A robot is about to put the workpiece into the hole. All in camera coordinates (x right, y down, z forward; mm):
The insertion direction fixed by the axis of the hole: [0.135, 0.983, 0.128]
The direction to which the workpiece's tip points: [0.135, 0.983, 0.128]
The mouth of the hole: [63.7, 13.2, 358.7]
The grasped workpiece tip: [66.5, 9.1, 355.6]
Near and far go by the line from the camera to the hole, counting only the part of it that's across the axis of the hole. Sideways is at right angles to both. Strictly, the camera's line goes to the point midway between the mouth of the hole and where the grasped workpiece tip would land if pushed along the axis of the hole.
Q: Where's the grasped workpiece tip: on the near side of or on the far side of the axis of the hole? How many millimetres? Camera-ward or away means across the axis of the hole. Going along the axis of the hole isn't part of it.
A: Near side, 2.0 mm
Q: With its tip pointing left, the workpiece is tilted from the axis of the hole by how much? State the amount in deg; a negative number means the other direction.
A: 0
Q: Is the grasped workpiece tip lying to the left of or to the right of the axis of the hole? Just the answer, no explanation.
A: Right
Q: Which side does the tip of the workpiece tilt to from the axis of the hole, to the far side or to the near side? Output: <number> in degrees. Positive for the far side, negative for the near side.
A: 0
